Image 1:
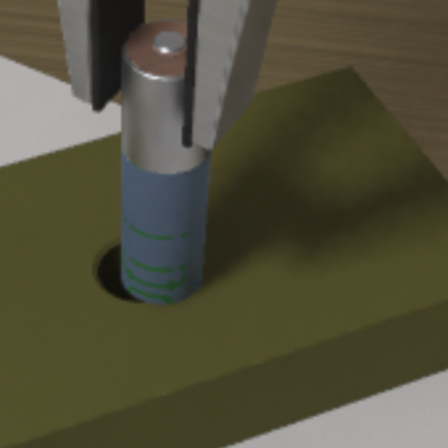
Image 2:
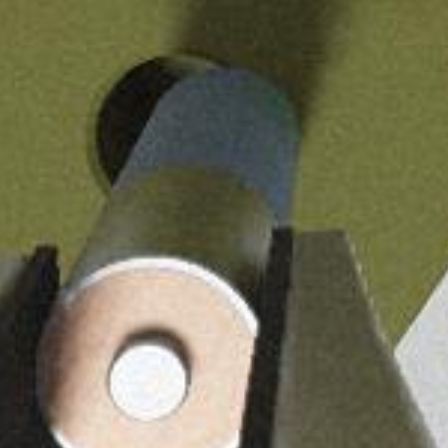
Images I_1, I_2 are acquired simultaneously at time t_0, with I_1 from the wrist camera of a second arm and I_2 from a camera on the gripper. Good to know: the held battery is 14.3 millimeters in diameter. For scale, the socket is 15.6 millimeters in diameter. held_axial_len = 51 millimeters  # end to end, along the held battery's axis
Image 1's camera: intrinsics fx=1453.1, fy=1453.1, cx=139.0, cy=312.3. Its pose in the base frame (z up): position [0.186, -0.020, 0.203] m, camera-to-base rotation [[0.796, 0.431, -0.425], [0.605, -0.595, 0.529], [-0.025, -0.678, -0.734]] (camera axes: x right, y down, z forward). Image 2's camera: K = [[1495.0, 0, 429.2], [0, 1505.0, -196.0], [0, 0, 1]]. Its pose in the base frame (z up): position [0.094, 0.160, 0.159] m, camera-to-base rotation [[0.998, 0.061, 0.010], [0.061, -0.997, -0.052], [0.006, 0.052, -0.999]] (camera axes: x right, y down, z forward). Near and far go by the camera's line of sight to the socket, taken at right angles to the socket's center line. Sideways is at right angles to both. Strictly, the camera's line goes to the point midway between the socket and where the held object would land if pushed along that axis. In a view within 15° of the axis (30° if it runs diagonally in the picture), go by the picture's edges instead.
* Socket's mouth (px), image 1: [141, 266]
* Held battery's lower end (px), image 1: [161, 275]
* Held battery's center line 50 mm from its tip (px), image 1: [169, 47]
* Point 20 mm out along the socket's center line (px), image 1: [138, 182]
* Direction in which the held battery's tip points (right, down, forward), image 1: [-0.01, 0.66, 0.75]
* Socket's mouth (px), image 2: [176, 139]
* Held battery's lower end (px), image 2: [223, 142]
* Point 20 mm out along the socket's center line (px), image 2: [136, 208]
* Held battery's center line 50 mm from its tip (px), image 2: [150, 373]
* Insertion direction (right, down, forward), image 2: [-0.01, -0.05, 1.00]
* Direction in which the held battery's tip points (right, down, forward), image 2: [-0.05, -0.05, 1.00]
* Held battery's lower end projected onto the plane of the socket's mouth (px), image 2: [224, 141]
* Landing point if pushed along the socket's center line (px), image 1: [161, 277]
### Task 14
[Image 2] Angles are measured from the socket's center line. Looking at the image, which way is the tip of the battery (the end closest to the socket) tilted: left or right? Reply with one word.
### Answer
left
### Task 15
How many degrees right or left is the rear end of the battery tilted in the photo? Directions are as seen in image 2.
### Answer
2° right.
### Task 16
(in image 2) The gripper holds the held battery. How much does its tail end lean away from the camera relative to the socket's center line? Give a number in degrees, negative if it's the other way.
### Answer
-1
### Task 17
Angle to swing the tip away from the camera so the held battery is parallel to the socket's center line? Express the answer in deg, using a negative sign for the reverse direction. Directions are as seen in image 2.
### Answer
-1
